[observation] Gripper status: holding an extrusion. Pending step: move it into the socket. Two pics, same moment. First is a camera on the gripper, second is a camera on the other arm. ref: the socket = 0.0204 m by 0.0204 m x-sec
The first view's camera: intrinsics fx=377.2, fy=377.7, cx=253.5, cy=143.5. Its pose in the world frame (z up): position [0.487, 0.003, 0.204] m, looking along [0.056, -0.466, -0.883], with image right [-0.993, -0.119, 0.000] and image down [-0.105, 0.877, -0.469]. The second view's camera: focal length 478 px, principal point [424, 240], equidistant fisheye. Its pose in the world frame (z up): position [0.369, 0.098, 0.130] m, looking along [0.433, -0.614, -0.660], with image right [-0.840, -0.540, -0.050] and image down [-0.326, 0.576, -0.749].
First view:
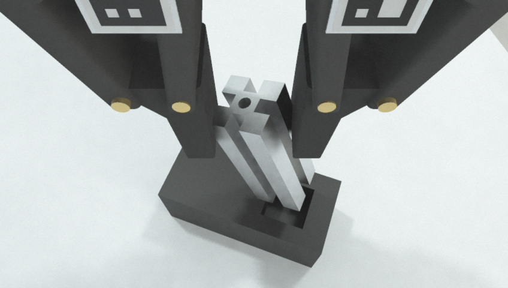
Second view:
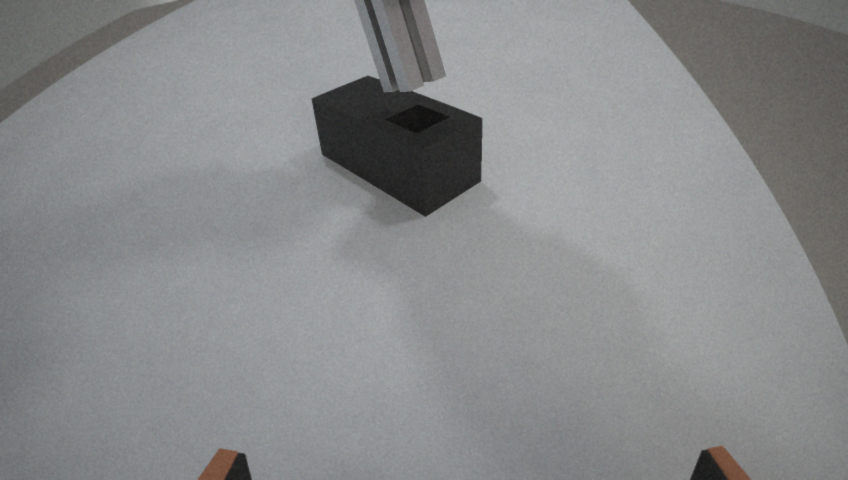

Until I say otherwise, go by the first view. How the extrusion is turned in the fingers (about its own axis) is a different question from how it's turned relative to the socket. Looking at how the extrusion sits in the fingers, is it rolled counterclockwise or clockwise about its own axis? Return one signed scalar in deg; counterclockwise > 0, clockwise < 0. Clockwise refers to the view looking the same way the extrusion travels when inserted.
-24.4

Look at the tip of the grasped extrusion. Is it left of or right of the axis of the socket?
Left

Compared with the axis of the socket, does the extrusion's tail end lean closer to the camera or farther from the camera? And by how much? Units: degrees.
Farther, 0.4°

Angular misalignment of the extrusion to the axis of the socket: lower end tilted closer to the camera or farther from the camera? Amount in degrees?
Closer, 0.4°

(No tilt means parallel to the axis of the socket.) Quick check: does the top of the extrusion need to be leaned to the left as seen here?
No.

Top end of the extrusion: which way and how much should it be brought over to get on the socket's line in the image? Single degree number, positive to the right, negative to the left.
17.5°

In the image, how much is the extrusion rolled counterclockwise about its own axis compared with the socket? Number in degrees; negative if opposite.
-3.6

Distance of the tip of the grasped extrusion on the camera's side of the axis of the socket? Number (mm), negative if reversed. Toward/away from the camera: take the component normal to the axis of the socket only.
-2.2

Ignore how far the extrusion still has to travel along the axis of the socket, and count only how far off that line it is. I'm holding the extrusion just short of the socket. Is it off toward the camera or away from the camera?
It's off away from the camera.

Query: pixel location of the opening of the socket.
[288, 201]

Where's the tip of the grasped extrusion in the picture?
[286, 184]

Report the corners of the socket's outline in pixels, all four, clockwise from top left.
[274, 176], [314, 189], [302, 229], [260, 214]

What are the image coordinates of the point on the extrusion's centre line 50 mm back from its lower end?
[253, 120]

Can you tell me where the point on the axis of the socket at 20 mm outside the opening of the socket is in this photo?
[291, 186]

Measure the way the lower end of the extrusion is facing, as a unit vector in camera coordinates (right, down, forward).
[0.29, 0.52, 0.80]

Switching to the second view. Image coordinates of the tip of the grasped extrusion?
[414, 84]

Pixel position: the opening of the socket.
[417, 118]

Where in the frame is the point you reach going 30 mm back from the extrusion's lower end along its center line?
[394, 18]

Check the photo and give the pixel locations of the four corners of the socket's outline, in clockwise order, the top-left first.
[385, 119], [418, 104], [450, 117], [416, 133]

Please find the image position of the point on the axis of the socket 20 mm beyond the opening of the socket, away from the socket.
[414, 76]

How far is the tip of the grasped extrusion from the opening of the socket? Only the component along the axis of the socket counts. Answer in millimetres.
15.1 mm

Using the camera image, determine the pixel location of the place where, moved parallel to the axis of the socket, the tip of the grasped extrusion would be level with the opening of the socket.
[416, 114]

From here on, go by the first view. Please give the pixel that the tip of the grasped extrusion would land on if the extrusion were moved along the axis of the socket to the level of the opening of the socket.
[284, 196]

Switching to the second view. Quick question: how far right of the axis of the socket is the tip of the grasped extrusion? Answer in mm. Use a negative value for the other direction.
-0.3
